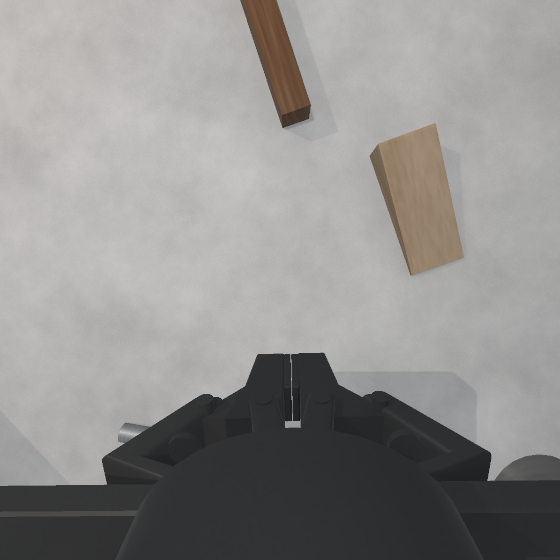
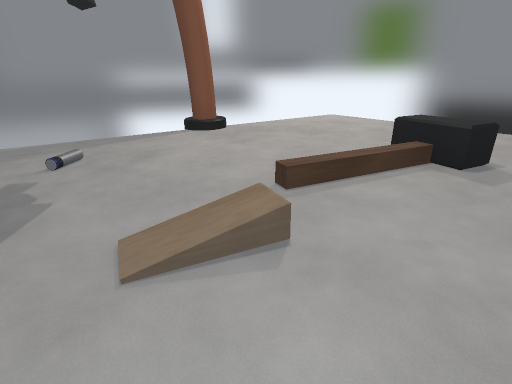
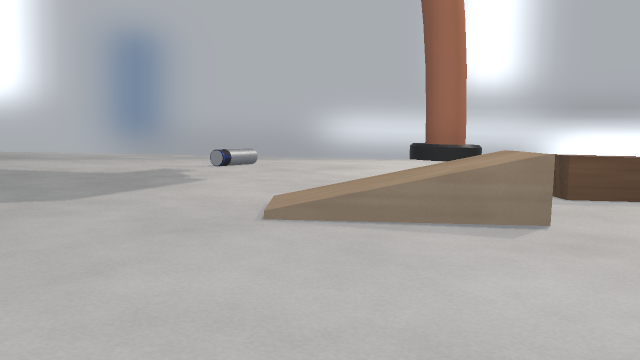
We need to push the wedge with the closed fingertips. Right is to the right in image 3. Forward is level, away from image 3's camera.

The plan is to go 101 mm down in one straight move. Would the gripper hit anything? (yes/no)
no
